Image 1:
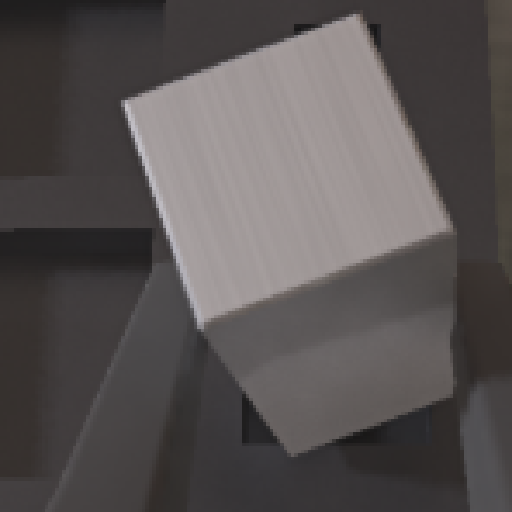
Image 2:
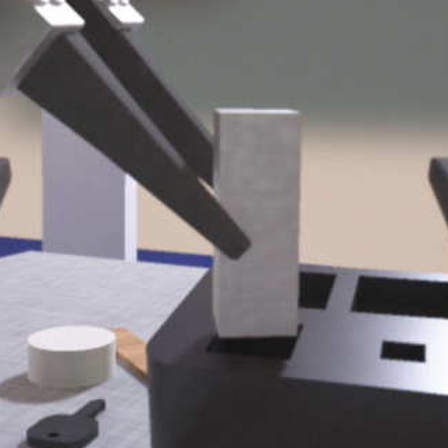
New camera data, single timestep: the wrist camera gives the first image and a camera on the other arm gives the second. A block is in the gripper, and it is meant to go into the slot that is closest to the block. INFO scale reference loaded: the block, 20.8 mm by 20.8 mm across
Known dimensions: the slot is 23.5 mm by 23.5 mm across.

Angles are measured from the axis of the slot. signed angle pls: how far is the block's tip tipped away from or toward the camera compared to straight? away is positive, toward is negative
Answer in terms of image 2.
-5°
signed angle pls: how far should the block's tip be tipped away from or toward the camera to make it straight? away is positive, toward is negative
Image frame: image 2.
+5°
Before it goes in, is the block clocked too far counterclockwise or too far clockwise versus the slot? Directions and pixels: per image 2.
counterclockwise
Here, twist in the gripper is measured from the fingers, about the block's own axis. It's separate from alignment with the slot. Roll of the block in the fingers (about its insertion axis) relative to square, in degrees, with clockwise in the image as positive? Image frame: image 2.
-20°
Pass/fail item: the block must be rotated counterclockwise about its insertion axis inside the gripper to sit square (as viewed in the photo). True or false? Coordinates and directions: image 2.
False
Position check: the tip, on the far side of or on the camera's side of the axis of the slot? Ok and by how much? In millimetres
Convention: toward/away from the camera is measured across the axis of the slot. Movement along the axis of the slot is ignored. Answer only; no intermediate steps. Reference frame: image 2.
0 mm
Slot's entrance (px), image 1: [337, 351]
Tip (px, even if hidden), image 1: [342, 348]
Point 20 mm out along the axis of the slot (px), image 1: [338, 308]
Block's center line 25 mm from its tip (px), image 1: [323, 288]
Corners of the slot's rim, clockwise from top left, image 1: [245, 262], [429, 262], [433, 444], [242, 444]
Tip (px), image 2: [253, 324]
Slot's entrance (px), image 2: [255, 337]
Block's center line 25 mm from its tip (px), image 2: [254, 236]
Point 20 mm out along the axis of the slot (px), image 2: [254, 270]
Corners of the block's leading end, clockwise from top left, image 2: [214, 314], [282, 312], [295, 336], [220, 337]
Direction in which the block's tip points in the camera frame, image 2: [-0.01, 0.99, 0.15]
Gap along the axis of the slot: 4 mm
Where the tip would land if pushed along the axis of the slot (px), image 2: [253, 338]
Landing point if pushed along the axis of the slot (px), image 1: [342, 356]
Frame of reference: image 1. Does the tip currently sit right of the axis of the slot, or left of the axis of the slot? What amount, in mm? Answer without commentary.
1 mm right
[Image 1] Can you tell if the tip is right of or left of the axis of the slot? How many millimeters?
1 mm right
